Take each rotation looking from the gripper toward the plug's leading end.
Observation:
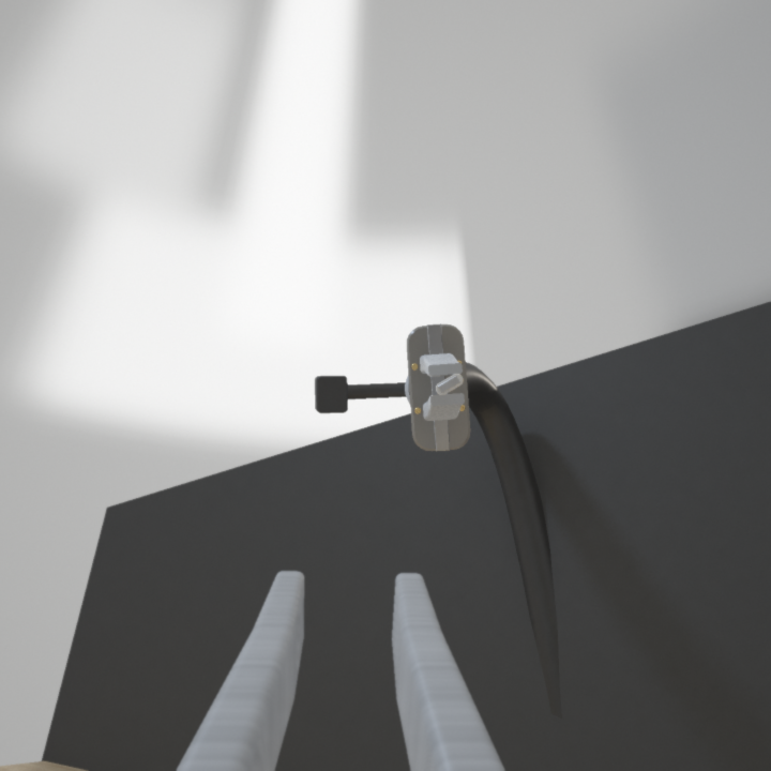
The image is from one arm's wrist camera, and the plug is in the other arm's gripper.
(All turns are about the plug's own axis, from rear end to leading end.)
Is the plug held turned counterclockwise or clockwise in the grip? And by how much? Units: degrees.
clockwise, 27 degrees
